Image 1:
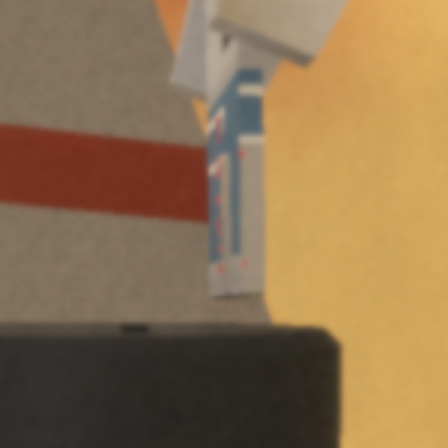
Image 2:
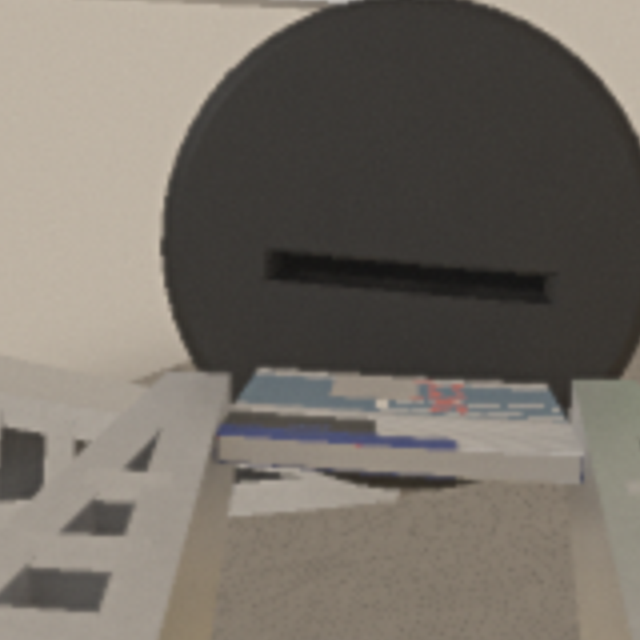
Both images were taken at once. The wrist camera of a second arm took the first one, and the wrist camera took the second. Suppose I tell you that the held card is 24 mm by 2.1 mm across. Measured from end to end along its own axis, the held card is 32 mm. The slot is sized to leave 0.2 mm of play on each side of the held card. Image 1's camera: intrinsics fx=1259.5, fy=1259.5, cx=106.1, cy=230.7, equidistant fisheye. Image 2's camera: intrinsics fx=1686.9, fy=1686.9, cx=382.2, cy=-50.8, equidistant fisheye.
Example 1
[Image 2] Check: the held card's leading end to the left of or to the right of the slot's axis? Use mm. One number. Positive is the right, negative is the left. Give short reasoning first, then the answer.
Leading end at (402, 389), slot at (410, 279)
Gap along the axis ≈ 2.8 mm
Pushed straight in, it lands at (402, 384)
Its miss has a component of 7.8 px to the left
Scale that way ≈ 11.79 px/mm
Offset = 7.8 / 11.79 = 0.7 mm
Final answer: -0.7
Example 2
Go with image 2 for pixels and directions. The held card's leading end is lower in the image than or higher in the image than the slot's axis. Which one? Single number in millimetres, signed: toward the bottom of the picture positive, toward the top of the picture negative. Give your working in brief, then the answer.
Leading end at (402, 389), slot at (410, 279)
Gap along the axis ≈ 2.8 mm
Pushed straight in, it lands at (402, 384)
Its miss has a component of 105.6 px toward the bottom of the picture
Scale that way ≈ 11.61 px/mm
Offset = 105.6 / 11.61 = 9.1 mm
Final answer: 9.1
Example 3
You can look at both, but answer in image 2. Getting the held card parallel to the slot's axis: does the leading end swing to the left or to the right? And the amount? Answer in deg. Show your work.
Leading end at (402, 389)
30 mm back along its center line: (399, 454)
If it were straight, that would be at (390, 457)
The difference has a component of 9.5 px to the right
At about 15.21 px/mm, that's 9.5 / 15.21 = 0.6 mm
Its tail end leans asin(0.6 / 30) = 1° that way, so its leading end points to the left
Final answer: 1° right
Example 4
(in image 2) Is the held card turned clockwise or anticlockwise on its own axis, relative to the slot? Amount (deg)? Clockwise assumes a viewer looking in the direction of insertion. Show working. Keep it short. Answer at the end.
Across its leading end, its midline runs from (258, 380) to (545, 397)
Matched to the slot, that would run from (258, 376) to (545, 401)
So it's rolled about 2° anticlockwise
Final answer: 2° anticlockwise
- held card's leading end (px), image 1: (235, 297)
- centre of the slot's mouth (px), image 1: (137, 327)
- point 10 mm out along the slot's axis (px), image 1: (137, 220)
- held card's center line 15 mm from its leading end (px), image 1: (233, 137)
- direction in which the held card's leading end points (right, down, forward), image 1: [0.01, 1.00, -0.07]
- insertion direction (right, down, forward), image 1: [0.00, 1.00, -0.05]
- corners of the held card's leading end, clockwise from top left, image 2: (259, 367), (546, 384), (544, 409), (257, 392)
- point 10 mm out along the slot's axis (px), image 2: (408, 289)
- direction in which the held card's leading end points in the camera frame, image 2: [0.02, 0.12, 0.99]
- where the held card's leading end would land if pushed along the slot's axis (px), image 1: (235, 327)
